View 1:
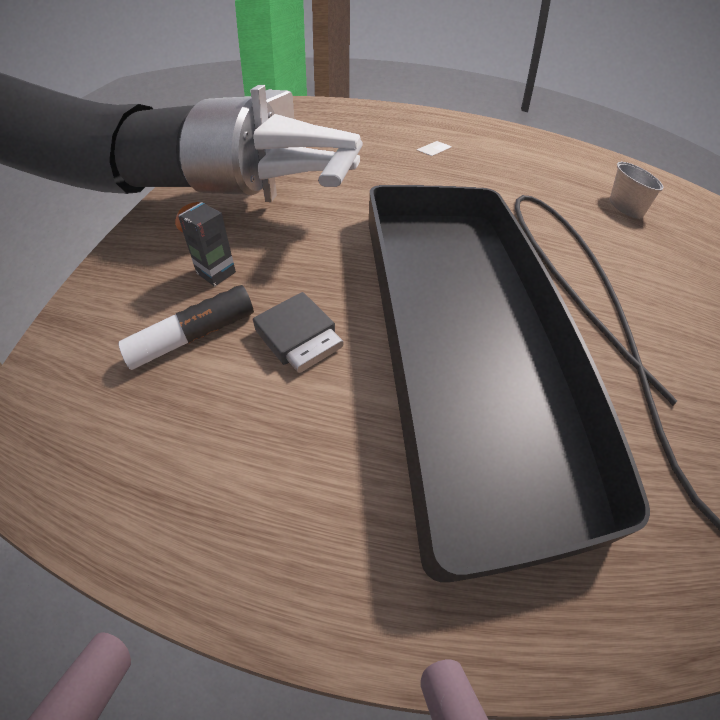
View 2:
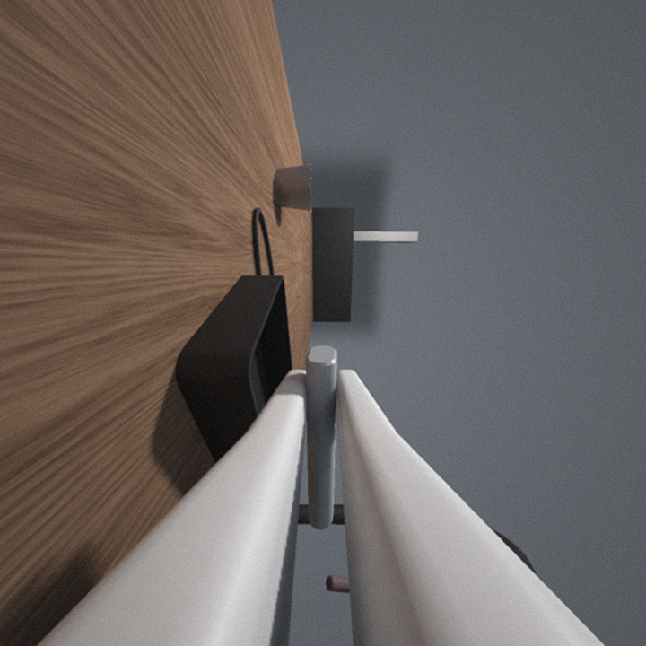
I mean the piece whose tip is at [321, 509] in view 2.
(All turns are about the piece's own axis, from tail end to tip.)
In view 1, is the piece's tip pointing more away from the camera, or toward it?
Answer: Toward
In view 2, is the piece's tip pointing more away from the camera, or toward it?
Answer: Away
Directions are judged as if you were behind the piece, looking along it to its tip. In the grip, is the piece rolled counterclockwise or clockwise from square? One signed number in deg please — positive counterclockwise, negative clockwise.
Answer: -5
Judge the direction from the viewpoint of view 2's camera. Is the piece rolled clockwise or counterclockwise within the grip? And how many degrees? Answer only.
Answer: 5° clockwise
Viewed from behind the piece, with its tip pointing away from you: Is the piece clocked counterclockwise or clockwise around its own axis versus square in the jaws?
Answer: Clockwise
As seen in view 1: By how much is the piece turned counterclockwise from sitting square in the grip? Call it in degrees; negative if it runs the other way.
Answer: 5
